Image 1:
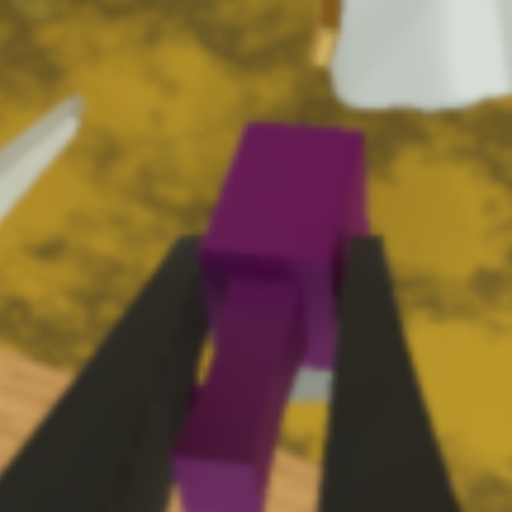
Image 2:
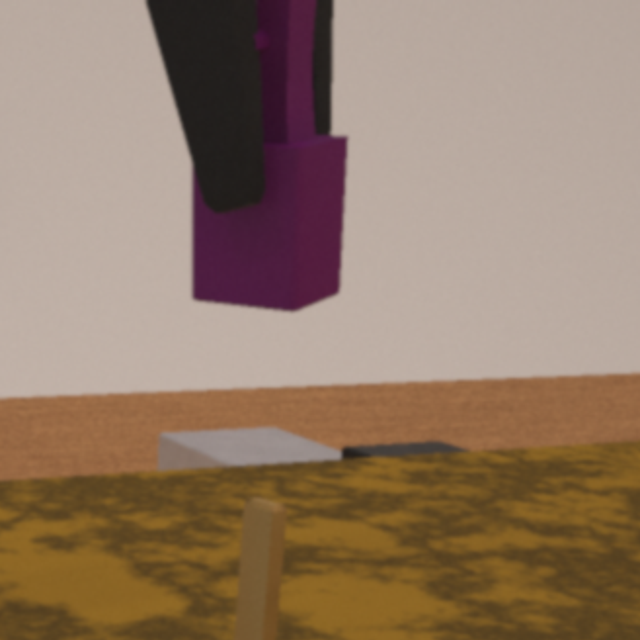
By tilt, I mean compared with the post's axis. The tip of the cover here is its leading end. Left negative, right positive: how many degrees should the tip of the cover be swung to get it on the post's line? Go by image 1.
-7°
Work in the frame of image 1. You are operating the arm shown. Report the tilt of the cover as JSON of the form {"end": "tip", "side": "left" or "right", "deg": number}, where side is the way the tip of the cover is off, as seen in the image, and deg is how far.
{"end": "tip", "side": "right", "deg": 7}
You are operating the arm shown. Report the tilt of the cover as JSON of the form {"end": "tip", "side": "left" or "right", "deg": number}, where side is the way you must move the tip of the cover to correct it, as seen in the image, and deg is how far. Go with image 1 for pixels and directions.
{"end": "tip", "side": "left", "deg": 7}
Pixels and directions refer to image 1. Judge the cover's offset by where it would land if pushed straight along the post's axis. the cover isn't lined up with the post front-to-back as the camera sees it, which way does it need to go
back, away from the camera
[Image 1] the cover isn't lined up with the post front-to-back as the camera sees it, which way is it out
forward, toward the camera
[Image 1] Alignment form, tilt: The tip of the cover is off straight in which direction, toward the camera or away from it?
The tip is off straight by 2° toward the camera.
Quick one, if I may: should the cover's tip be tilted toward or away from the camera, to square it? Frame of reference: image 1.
Away
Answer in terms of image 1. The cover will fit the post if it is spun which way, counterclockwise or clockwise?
clockwise
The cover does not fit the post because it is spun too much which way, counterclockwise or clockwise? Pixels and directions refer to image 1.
counterclockwise
